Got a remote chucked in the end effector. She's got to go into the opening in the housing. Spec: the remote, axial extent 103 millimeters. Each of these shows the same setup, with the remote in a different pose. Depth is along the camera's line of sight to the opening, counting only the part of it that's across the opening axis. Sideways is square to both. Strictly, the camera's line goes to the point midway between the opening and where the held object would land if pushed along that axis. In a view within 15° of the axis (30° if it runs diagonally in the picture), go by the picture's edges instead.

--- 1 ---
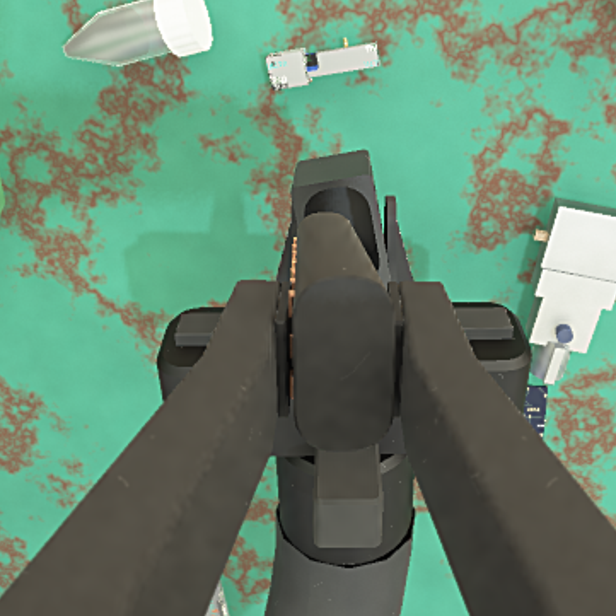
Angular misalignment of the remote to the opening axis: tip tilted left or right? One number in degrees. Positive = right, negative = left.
-3
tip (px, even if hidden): (325, 263)

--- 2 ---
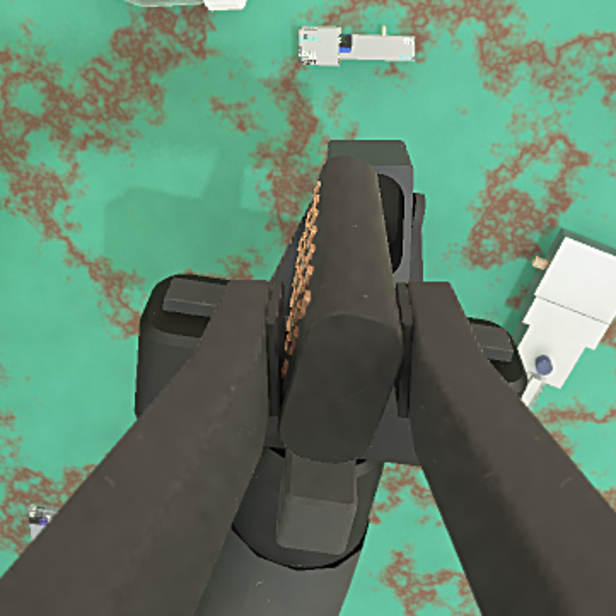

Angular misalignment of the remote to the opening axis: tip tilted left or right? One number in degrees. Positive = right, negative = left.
0
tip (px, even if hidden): (340, 206)

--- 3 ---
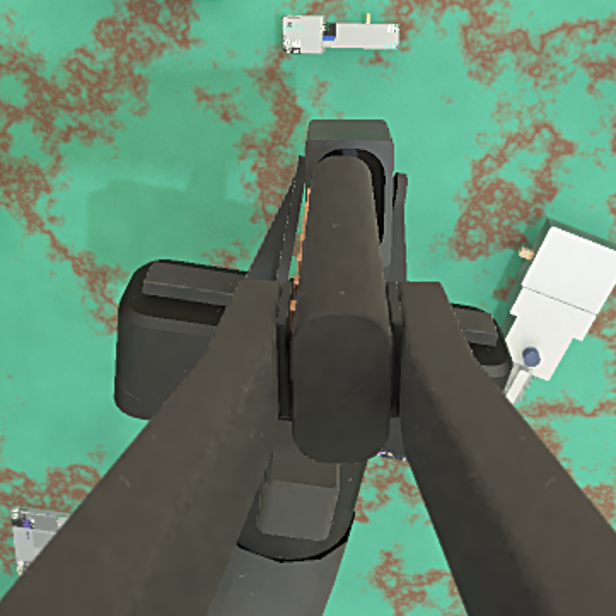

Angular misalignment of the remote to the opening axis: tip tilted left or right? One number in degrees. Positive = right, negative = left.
1
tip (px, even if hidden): (341, 206)

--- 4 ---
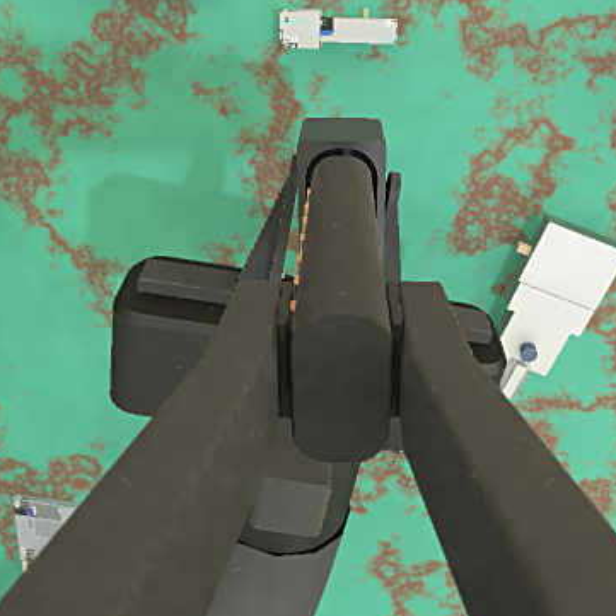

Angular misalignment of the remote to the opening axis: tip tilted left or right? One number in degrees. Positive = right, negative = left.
0
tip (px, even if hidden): (341, 206)

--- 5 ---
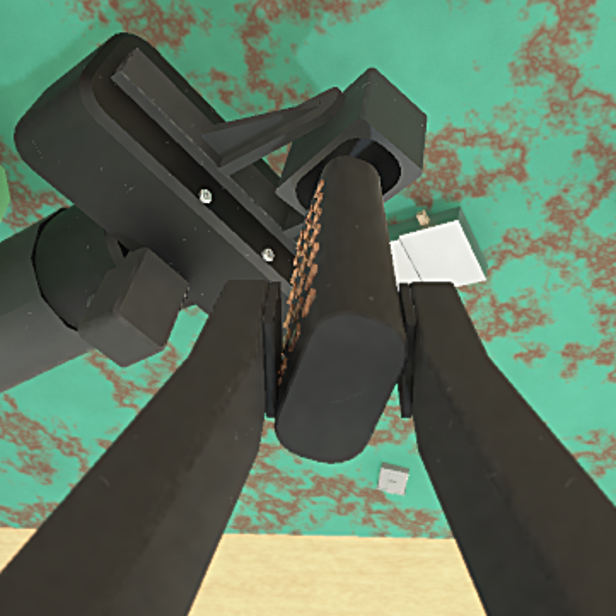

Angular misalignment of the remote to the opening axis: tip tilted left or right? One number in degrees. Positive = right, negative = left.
-4
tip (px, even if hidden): (340, 206)

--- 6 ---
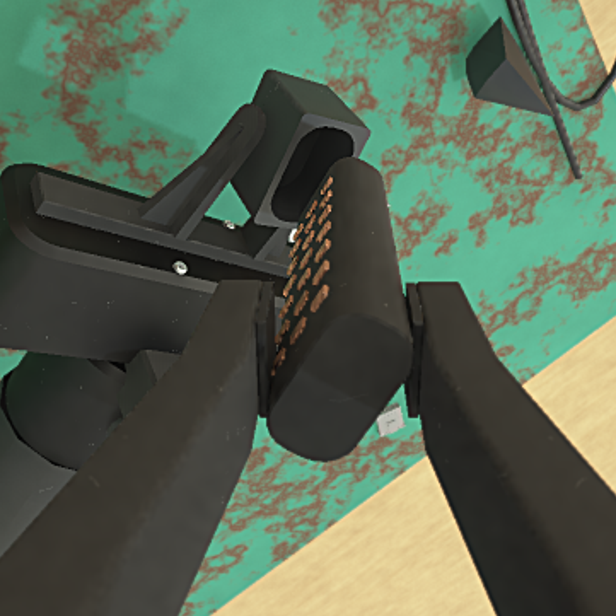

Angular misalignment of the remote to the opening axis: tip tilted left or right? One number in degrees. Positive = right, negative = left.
12
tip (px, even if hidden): (340, 206)

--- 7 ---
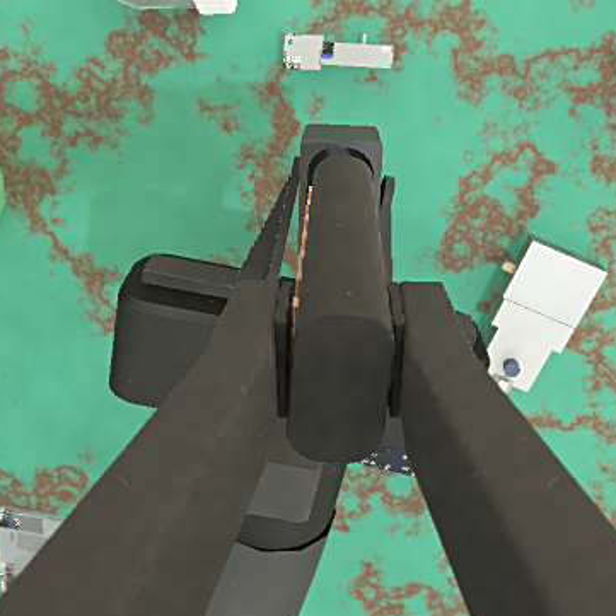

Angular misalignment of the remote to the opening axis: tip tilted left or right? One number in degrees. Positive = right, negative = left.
0
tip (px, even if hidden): (340, 206)

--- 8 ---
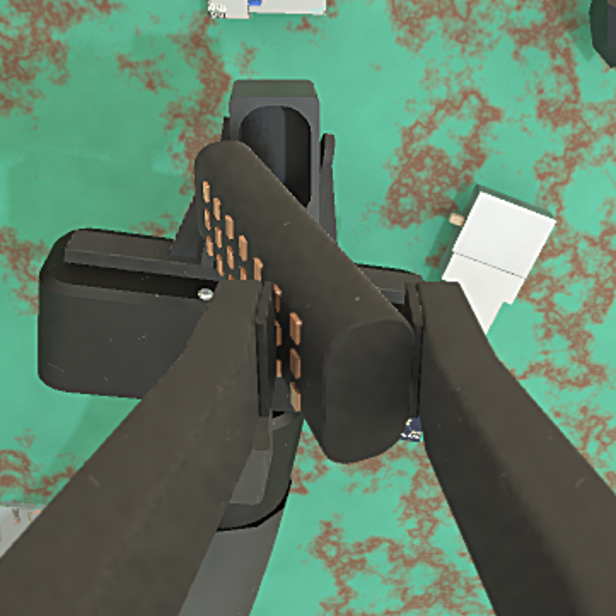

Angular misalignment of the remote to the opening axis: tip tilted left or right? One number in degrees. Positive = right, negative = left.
-18
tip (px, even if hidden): (225, 192)
